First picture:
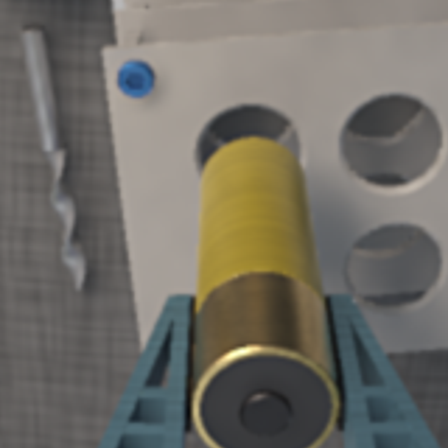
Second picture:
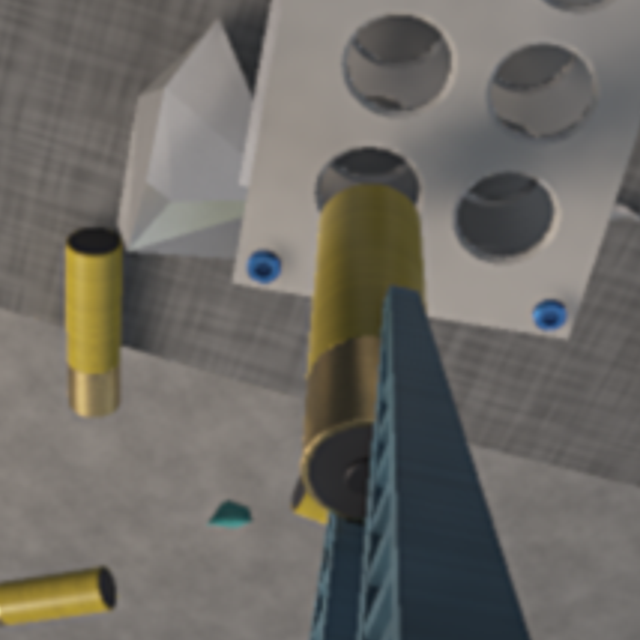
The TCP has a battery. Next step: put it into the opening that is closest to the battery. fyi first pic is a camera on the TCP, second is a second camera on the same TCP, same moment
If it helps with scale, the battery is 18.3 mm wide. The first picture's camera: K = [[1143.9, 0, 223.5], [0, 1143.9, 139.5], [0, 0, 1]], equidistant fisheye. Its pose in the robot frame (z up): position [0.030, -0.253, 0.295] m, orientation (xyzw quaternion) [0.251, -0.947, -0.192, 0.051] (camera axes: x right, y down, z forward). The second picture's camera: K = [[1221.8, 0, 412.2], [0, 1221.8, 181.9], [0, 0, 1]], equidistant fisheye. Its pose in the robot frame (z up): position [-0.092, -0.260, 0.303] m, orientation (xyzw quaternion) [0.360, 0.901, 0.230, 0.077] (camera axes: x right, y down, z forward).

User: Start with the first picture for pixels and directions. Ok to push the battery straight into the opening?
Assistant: Yes. It's lined up and straight, so slide it straight in.

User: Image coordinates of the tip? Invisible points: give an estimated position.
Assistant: (253, 185)

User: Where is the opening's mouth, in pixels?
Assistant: (250, 155)

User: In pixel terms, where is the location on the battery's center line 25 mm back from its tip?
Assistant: (257, 254)

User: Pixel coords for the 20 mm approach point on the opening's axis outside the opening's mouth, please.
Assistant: (253, 203)

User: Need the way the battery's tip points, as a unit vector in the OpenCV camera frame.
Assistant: [0.00, -0.39, 0.92]

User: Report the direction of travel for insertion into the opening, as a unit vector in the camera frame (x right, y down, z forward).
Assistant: [0.00, -0.39, 0.92]

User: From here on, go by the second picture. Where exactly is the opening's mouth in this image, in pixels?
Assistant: (370, 194)

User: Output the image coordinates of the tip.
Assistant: (370, 227)

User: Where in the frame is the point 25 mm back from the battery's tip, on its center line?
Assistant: (369, 306)

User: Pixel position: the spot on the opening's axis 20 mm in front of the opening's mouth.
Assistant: (369, 249)

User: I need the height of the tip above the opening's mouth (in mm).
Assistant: 12.9

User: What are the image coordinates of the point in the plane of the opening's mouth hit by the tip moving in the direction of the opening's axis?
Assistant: (370, 193)

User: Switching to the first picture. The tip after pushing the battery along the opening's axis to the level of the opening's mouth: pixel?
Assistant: (251, 155)
